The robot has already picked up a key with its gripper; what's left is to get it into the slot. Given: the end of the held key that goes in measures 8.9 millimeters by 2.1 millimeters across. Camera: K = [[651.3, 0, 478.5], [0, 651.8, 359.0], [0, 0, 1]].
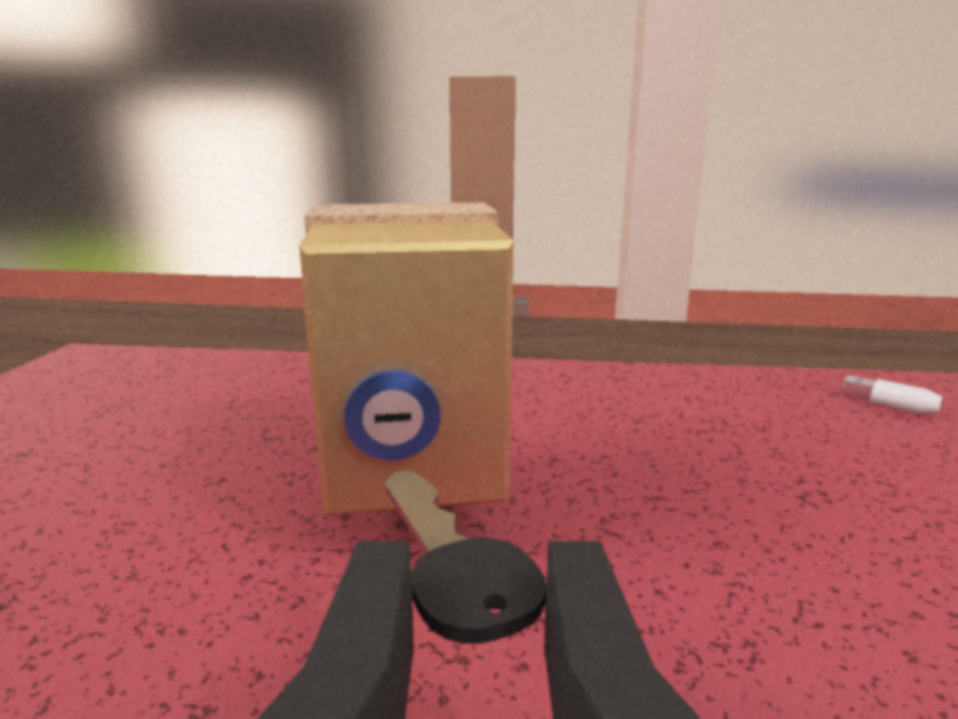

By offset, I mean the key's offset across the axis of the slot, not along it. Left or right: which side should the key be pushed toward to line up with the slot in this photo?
left
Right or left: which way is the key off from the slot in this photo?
It's off to the right.
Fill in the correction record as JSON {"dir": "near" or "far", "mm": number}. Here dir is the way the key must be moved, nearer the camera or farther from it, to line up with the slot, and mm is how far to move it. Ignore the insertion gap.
{"dir": "near", "mm": 2.8}
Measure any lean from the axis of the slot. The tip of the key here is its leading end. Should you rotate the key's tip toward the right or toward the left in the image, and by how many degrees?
Toward the right, 18°
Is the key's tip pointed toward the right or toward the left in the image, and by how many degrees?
Toward the left, 18°
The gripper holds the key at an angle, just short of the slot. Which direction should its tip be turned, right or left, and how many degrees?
Right, 18 degrees
